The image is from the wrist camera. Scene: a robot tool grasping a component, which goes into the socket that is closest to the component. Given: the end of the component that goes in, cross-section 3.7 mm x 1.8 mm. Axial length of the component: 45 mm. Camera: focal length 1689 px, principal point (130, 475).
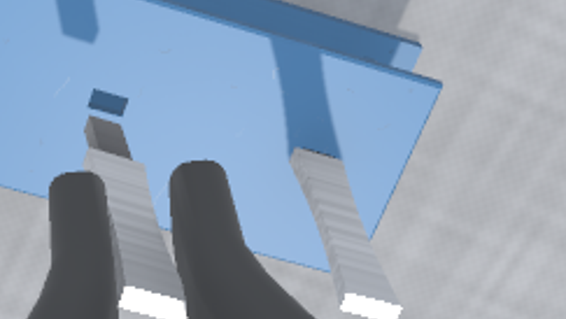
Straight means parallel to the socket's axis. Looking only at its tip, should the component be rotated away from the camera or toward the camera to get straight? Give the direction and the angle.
Toward the camera, 5.1°

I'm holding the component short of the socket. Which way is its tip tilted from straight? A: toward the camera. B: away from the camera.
B

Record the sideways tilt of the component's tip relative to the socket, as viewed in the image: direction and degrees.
Left, 2.8°

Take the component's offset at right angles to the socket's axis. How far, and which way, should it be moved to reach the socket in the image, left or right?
1.1 mm right

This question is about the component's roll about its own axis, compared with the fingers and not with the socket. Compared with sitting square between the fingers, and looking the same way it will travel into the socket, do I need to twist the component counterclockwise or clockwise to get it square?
counterclockwise

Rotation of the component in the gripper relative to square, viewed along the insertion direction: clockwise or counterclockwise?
Clockwise

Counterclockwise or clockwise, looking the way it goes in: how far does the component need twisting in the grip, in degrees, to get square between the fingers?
counterclockwise, 23.9 degrees

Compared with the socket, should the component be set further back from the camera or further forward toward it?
Further back

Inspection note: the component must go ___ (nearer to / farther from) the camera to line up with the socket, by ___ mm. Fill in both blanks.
Farther from, 2.3 mm

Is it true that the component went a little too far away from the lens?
No
